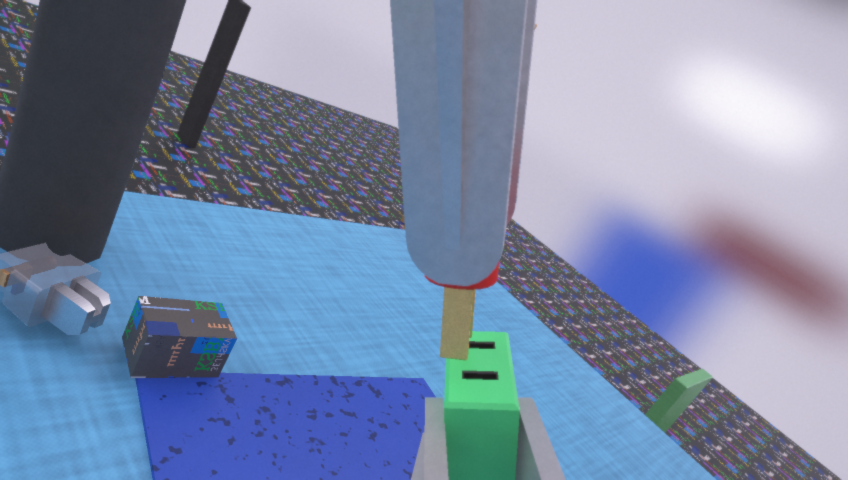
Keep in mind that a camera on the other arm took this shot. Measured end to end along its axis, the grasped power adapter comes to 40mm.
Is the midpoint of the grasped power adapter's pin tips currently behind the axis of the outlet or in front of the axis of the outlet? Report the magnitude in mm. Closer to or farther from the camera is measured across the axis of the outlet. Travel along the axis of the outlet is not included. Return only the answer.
Behind, 0.2 mm
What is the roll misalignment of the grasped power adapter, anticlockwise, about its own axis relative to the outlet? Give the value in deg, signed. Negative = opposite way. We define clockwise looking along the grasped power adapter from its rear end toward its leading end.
-6
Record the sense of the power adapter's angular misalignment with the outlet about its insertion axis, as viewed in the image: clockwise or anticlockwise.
clockwise
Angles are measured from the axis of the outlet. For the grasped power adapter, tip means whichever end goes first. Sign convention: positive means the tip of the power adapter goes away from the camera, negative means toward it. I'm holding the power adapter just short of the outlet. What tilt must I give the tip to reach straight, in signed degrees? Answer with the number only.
8
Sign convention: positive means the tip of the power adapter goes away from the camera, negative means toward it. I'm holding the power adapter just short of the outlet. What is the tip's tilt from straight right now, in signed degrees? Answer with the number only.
-8
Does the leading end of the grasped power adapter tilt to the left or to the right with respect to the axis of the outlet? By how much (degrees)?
Left, 3 deg
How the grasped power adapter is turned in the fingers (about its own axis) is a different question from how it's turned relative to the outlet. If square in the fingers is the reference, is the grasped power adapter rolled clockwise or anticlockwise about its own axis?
Anticlockwise
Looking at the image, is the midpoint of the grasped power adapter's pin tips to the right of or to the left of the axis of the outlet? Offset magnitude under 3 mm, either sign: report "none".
Left
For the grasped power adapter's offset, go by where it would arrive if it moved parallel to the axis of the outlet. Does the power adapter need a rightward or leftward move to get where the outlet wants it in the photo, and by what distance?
Rightward, 5.4 mm
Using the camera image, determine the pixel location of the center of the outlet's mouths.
(479, 359)
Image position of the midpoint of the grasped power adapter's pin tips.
(456, 346)
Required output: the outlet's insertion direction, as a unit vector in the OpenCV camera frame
[0.01, 0.93, 0.37]
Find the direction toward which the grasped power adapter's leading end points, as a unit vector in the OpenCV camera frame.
[-0.05, 0.97, 0.24]
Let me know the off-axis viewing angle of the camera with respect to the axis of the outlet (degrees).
57 deg
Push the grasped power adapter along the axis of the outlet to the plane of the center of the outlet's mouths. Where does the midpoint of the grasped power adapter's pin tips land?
(456, 358)
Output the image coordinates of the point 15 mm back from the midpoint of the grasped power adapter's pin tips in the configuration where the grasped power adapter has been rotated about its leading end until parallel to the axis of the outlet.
(457, 289)
